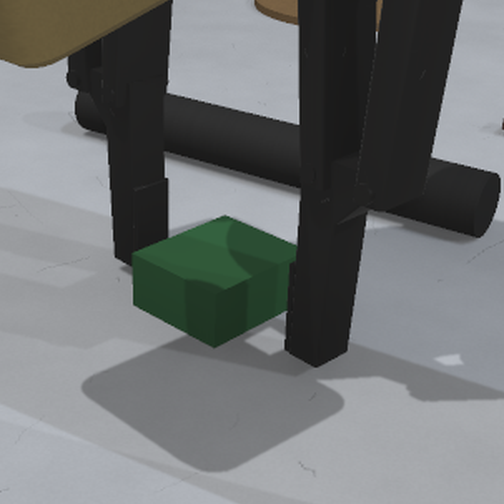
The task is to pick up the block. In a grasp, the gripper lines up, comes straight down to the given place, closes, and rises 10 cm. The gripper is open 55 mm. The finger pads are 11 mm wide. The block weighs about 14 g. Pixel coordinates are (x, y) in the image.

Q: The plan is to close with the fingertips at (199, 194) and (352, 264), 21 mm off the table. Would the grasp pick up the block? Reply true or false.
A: false
